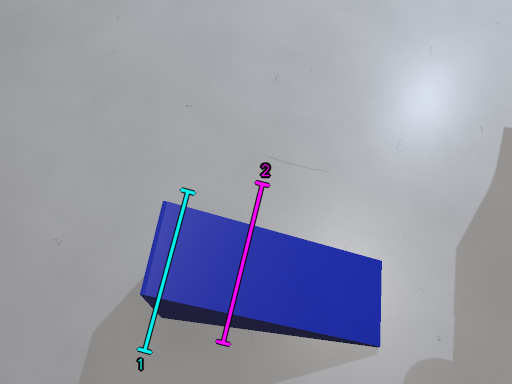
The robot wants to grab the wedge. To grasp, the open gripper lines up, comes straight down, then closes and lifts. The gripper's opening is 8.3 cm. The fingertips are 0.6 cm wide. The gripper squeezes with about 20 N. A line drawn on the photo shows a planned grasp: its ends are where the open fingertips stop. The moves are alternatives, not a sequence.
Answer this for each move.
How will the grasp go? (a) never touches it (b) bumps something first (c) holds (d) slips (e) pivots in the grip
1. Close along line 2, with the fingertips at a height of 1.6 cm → c
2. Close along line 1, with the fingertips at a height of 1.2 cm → c
